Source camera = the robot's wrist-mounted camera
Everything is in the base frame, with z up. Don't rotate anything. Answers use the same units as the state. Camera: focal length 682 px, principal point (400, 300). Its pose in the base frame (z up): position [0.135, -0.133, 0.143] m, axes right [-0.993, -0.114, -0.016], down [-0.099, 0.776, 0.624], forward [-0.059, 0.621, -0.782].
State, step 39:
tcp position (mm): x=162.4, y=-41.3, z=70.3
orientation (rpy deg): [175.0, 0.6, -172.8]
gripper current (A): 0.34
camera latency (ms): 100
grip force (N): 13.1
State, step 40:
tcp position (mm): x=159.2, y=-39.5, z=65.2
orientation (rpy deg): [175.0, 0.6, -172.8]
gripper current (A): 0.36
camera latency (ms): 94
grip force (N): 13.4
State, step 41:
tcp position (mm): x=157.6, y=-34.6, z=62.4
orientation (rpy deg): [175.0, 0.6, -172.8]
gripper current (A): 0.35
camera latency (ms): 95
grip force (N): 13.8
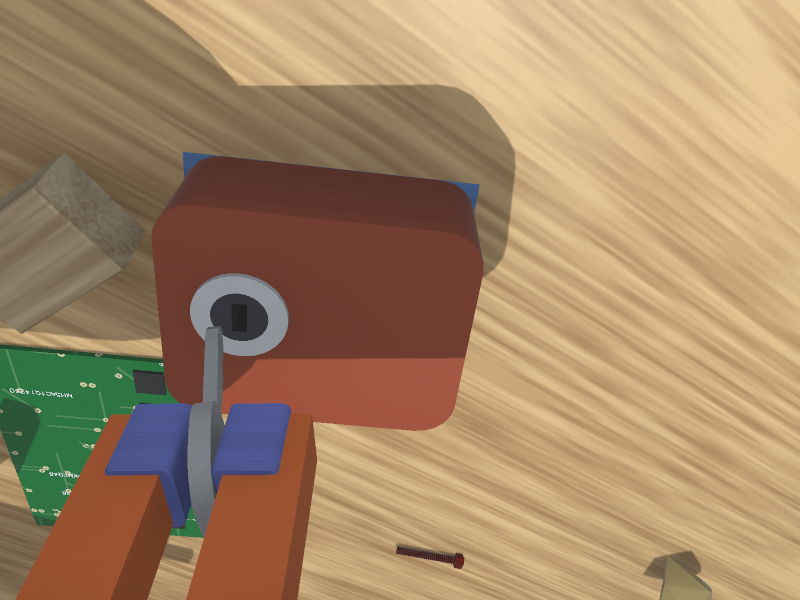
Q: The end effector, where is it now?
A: x=157.6, y=-34.6, z=62.4
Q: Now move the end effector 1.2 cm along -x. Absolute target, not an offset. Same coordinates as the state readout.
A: x=145.6, y=-34.6, z=62.4
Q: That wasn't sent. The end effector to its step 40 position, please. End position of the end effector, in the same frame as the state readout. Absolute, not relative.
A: x=159.2, y=-39.5, z=65.2
